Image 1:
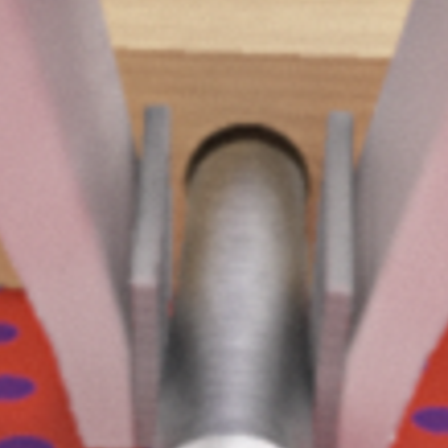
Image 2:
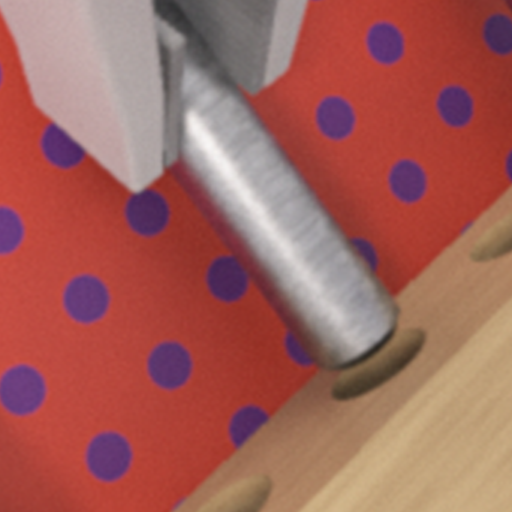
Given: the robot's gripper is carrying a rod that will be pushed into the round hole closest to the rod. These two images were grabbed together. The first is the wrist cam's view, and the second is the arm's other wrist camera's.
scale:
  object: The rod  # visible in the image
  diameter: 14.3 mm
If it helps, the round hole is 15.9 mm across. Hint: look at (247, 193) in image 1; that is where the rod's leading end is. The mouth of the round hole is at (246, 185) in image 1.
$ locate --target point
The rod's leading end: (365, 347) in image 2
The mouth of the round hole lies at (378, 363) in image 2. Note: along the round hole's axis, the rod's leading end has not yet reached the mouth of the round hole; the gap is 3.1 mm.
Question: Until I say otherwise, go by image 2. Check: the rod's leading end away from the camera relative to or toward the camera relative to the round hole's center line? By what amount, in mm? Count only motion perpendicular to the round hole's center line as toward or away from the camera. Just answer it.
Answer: toward, 0.1 mm
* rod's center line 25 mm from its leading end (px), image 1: (243, 269)
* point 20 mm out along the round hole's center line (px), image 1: (244, 242)
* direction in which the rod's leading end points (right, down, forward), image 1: [0.05, -0.51, 0.86]
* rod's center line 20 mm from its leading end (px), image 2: (281, 234)
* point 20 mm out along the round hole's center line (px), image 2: (295, 251)
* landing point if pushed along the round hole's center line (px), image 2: (377, 364)
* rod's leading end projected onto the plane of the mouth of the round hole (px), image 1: (247, 185)
